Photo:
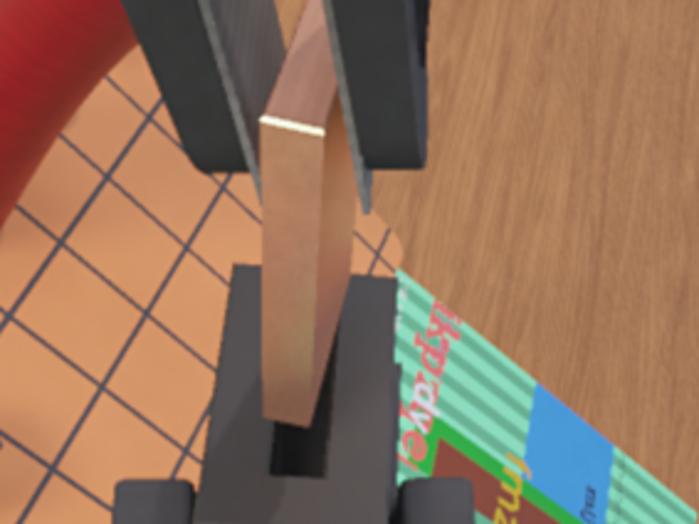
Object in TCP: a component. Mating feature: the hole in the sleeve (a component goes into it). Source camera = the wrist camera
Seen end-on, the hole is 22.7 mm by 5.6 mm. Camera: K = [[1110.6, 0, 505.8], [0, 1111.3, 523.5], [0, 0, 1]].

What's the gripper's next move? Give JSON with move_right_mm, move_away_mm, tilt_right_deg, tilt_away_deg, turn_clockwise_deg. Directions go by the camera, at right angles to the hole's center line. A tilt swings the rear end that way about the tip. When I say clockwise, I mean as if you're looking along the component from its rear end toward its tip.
{"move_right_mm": -0.5, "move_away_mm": -2.3, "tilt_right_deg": -2, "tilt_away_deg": 0, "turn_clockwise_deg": -8}

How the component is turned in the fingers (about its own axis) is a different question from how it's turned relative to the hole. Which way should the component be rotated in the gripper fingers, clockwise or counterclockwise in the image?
Counterclockwise

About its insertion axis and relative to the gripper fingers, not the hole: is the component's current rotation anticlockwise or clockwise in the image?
clockwise

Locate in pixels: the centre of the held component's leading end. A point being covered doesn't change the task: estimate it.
(308, 343)

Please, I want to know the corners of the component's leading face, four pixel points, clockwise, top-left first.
(308, 266), (350, 275), (309, 428), (262, 418)

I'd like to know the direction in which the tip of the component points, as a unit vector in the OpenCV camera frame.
[-0.18, 0.53, 0.83]

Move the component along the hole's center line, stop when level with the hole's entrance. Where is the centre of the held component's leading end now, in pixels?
(309, 372)
